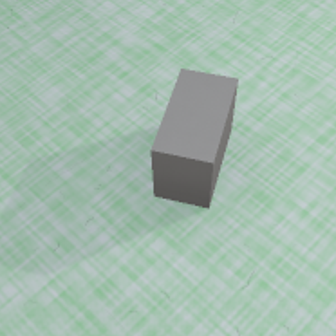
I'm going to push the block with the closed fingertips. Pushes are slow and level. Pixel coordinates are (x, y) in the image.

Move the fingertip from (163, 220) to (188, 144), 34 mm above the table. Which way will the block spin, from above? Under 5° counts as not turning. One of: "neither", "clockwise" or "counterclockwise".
neither
